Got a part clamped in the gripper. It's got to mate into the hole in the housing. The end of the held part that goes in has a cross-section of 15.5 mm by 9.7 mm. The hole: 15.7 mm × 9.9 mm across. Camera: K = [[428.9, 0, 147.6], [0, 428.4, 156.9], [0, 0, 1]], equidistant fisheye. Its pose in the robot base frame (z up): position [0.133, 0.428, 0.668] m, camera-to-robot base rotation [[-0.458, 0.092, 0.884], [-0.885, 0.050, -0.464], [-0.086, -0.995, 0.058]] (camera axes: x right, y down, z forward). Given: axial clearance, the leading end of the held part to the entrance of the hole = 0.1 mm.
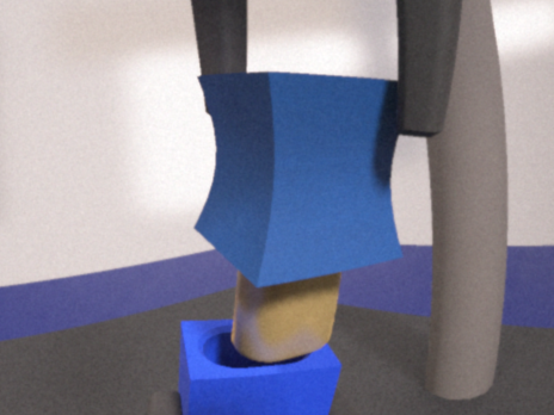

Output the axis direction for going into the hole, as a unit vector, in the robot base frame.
[0.23, -0.02, -0.97]
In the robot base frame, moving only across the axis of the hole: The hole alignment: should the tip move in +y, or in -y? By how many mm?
3.5 mm +y
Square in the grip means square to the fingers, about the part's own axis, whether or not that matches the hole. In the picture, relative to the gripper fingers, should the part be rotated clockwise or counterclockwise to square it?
It should be rotated counterclockwise.
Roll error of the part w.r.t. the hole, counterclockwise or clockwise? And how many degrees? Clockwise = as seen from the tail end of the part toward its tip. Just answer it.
13° counterclockwise
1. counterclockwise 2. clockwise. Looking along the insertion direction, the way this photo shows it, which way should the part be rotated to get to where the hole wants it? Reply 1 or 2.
2
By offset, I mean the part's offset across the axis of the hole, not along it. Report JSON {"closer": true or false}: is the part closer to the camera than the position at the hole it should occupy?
{"closer": false}
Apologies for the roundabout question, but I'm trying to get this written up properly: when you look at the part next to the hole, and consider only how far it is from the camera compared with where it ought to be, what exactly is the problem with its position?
It's too far from the camera
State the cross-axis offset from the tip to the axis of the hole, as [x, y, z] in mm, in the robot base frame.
[1.5, 3.5, 0.3]
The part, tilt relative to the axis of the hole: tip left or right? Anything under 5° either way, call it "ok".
ok
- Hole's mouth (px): [256, 343]
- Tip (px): [281, 339]
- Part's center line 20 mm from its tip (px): [297, 210]
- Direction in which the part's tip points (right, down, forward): [0.00, 0.99, 0.16]
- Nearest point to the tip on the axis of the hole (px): [256, 342]
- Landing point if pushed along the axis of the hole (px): [281, 340]
